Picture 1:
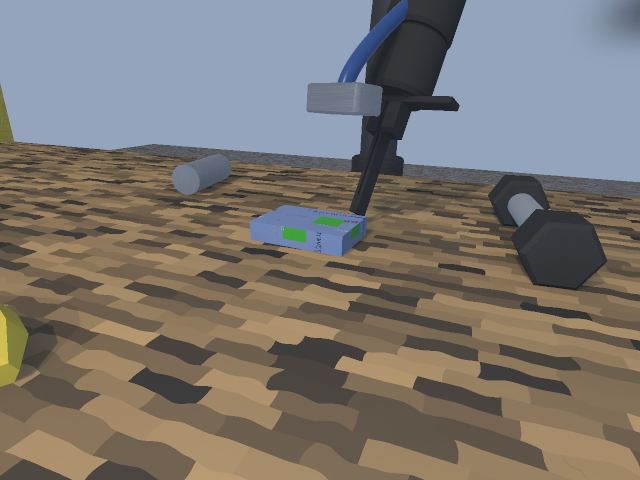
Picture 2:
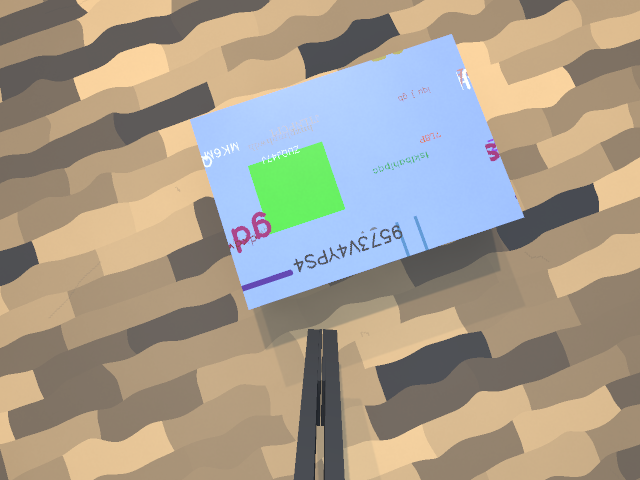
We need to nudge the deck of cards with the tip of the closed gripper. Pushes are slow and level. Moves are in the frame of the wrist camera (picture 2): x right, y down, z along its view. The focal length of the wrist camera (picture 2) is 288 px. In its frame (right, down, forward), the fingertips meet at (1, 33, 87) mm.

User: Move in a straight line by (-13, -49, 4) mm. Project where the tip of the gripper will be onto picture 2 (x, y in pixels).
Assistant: (280, 191)

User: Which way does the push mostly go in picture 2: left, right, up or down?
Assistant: up

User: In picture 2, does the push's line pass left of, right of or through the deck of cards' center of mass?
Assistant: Left of it

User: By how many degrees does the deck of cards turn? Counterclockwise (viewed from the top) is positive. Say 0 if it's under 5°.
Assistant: -34
